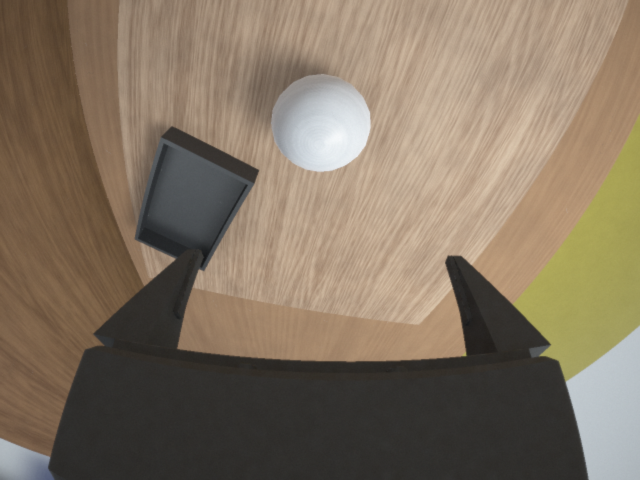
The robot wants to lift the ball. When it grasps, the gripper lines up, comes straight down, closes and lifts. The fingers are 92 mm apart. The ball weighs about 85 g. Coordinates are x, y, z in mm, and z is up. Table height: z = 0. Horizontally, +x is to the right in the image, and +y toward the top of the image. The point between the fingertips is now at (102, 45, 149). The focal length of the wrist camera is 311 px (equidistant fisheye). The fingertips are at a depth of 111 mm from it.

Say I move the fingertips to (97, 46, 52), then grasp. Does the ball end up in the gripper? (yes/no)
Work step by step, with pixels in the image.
Open fingertips: (244, 137) and (393, 139)
Their height above the table: 52 mm
Way in: clear.
The fingers overlap it by 12 mm from their tips.
They meet a corner or a slope.
That's too steep for friction to hold.
Answer: no
